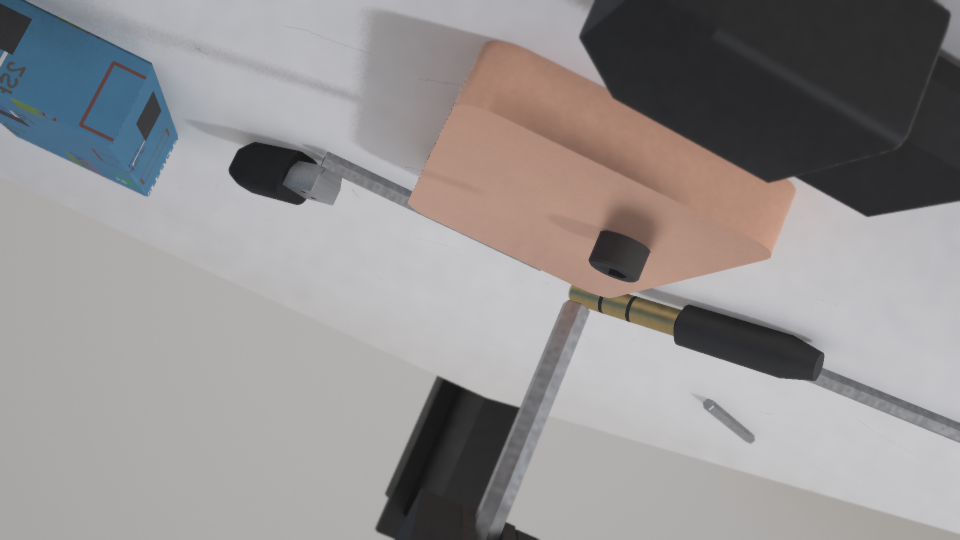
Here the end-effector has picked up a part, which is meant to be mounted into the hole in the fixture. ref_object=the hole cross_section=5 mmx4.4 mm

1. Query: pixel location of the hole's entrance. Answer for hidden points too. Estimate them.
(612, 272)
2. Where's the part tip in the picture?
(577, 306)
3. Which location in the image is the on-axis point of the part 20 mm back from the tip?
(529, 423)
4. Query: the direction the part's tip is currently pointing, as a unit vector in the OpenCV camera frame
[0.39, -0.86, 0.32]
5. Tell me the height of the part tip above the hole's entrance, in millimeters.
7.7
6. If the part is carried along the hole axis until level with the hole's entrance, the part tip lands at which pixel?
(595, 261)
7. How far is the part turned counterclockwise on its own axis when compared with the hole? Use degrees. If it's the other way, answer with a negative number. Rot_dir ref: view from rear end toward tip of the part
0
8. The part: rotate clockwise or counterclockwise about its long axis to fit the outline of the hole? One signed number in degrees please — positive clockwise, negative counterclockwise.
0
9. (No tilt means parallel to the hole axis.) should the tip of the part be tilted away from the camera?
no
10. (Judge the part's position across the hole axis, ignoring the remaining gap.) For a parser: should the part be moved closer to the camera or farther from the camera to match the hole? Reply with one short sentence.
It should be moved farther from the camera.
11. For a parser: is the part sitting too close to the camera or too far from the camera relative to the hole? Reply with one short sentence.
It is too close to the camera.
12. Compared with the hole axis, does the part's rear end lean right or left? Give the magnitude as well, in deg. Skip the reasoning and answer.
1° right
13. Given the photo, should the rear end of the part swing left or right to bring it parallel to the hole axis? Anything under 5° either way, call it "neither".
neither
